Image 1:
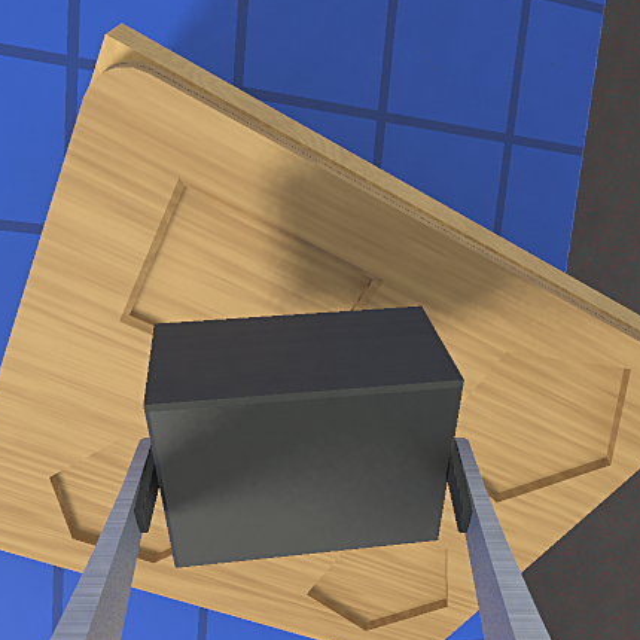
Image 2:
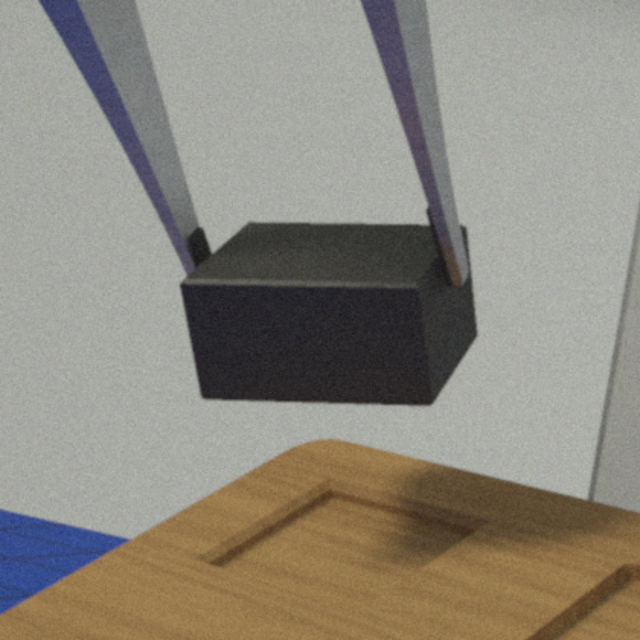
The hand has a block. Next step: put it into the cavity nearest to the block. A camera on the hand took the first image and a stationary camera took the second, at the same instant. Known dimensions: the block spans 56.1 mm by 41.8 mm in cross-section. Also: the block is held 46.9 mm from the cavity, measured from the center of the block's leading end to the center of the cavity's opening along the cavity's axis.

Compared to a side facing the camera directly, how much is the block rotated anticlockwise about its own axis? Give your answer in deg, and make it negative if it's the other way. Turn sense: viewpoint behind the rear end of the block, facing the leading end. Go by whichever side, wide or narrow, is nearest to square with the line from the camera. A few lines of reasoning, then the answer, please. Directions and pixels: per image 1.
Across its leading end, its midline runs from (172, 403) to (408, 384)
Square to the camera, that would run from (175, 415) to (408, 372)
So it's rolled about 7° clockwise
So: -7
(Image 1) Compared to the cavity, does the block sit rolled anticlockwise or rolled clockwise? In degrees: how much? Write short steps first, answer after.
Across its leading end, its midline runs from (172, 403) to (408, 384)
Matched to the cavity, that would run from (180, 352) to (390, 429)
So it's rolled about 29° anticlockwise
So: anticlockwise, 29 degrees
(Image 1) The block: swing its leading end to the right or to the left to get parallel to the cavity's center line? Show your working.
Leading end at (292, 393)
30 mm back along its center line: (309, 483)
If it were straight, that would be at (293, 487)
The difference has a component of 15.3 px to the right
At about 5.2 px/mm, that's 15.3 / 5.2 = 2.9 mm
Its rear end leans asin(2.9 / 30) = 6° that way, so its leading end points to the left
So: right
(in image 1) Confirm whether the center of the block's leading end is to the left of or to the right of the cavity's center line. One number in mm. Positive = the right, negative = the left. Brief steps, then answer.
Leading end at (292, 393), cavity at (249, 301)
Gap along the axis ≈ 46.9 mm
Pushed straight in, it lands at (291, 296)
Its miss has a component of 41.5 px to the right
Scale that way ≈ 3.49 px/mm
Offset = 41.5 / 3.49 = 11.9 mm
So: +11.9
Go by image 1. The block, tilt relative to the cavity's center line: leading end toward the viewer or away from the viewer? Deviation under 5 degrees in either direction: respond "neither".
neither
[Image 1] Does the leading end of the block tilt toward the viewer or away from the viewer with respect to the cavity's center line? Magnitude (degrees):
away, 2 degrees
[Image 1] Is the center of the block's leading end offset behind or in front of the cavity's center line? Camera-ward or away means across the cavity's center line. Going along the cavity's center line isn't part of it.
in front
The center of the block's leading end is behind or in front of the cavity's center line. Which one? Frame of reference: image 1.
in front
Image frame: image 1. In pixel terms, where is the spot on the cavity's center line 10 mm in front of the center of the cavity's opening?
(247, 318)
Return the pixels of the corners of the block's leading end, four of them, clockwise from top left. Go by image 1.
(159, 325), (416, 308), (401, 450), (183, 469)
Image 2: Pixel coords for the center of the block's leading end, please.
(344, 369)
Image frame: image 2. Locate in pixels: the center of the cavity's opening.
(341, 540)
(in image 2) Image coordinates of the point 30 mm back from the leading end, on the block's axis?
(327, 251)
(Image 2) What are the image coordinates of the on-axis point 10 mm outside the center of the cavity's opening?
(332, 506)
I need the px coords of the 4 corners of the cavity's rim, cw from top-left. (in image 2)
(205, 557), (328, 482), (479, 523), (357, 606)
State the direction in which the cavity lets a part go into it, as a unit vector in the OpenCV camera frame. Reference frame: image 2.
[0.13, 0.86, 0.49]
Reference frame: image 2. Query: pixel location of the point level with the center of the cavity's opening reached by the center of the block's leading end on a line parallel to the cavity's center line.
(387, 535)
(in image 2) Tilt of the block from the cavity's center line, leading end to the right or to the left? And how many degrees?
left, 6 degrees
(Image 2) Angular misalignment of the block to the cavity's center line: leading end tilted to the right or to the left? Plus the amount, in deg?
left, 6 degrees
